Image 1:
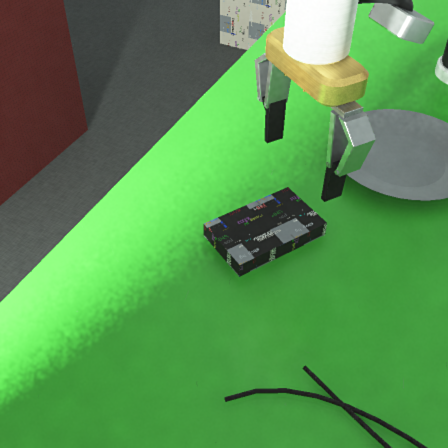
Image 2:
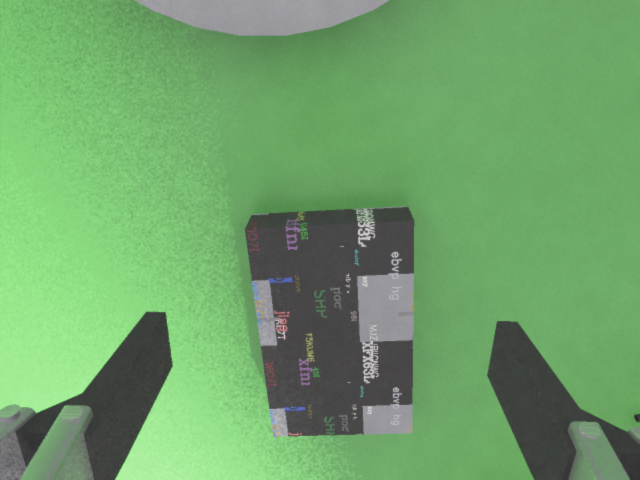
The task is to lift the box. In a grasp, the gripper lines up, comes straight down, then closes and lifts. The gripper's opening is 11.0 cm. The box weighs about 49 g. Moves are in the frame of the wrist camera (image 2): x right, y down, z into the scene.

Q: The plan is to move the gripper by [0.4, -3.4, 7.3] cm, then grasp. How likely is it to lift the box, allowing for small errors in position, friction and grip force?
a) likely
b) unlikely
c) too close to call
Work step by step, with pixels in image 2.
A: Open fingertips: [224, 240] and [447, 245]
Their height above the table: 0.6 cm
Way in: clear.
The fingers overlap it by 1.4 cm from their tips.
Width at the pads: 7.8 cm
Once gripped, the pads press on it head-on.
Weight: about 49 g
Center of mass: [336, 329], 4.7 cm horizontally from the middle of where it's gripped
The pads can hold that.
Answer: a

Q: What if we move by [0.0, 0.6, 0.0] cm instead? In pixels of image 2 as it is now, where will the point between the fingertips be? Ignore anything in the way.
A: [329, 361]

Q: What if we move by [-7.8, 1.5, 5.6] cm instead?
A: [157, 350]
